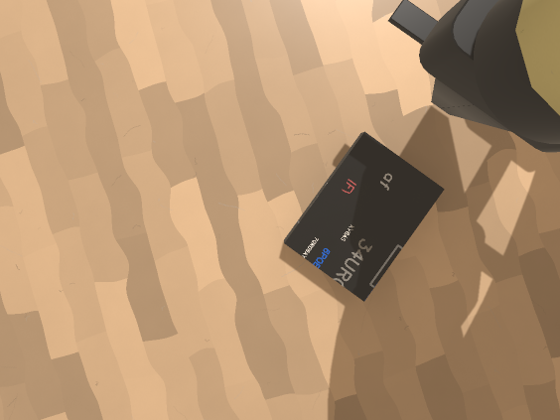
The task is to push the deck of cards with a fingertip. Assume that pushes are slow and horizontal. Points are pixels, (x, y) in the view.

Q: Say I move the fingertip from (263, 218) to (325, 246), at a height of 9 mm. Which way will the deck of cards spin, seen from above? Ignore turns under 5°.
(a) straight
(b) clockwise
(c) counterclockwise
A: c
